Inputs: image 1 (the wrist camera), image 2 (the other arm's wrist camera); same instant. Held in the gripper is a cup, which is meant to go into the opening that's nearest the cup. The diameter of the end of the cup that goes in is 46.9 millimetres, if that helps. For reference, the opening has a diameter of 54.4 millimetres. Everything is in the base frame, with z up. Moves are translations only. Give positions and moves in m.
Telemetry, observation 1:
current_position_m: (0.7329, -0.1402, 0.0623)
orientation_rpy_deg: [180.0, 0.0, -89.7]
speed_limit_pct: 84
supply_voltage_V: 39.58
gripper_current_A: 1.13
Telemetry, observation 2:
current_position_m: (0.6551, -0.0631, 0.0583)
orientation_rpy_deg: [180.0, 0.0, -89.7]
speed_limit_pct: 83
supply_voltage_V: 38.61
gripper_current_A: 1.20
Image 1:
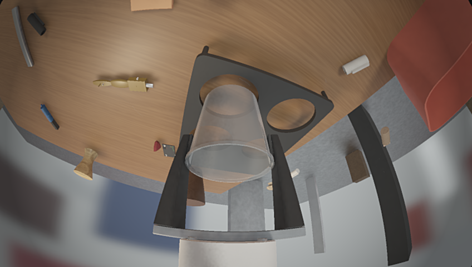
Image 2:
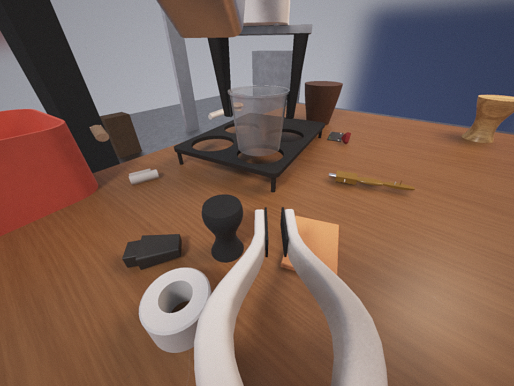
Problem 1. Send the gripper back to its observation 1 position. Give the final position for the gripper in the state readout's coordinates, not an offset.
(0.7329, -0.1402, 0.0623)

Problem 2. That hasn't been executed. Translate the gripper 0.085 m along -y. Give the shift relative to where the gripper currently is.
(0.0000, -0.0850, 0.0000)

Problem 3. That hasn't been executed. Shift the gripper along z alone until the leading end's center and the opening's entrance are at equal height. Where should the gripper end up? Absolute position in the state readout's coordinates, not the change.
(0.6551, -0.0631, 0.0523)
